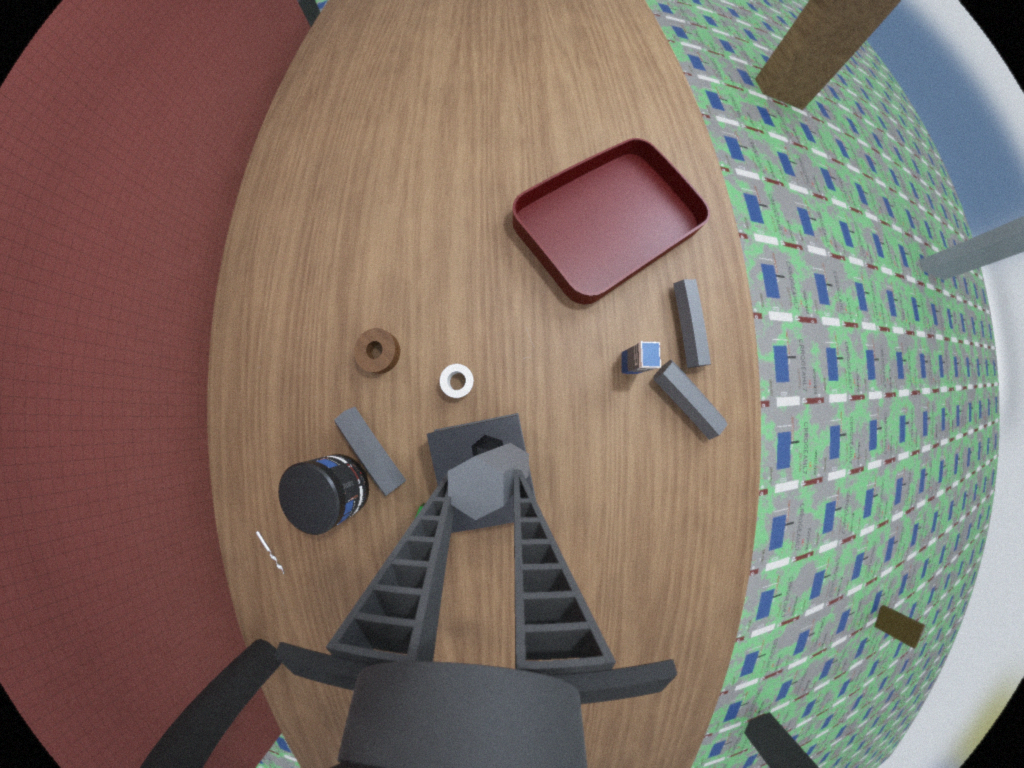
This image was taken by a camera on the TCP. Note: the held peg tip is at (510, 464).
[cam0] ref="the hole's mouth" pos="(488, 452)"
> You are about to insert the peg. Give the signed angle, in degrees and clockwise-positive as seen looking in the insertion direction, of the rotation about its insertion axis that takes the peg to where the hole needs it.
-11.7°
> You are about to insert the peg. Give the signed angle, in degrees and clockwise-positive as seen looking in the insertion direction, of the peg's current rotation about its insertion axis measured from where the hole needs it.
+11.7°
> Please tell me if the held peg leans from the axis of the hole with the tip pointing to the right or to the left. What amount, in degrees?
9.6° right
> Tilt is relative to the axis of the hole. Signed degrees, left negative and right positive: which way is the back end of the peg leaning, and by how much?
-9.6°
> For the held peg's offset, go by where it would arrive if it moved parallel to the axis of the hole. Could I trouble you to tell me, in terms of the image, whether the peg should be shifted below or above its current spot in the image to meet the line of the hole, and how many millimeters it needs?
Above, 1.4 mm
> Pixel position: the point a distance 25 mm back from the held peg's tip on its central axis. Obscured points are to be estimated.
(502, 469)
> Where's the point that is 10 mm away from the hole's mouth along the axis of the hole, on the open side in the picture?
(487, 454)
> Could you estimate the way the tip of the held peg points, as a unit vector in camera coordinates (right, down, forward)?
[0.17, 0.09, 0.98]
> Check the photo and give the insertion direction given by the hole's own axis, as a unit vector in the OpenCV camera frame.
[0.01, 0.07, 1.00]
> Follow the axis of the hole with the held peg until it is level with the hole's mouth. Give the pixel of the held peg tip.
(510, 454)
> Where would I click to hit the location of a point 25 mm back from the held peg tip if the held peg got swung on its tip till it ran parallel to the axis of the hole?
(509, 470)
